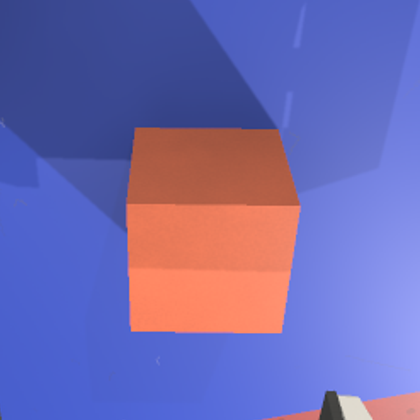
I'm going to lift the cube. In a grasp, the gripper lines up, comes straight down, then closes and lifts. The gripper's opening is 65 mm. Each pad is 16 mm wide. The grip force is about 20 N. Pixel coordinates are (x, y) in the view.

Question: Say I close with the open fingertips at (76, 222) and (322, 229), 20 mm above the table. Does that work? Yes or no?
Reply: Yes
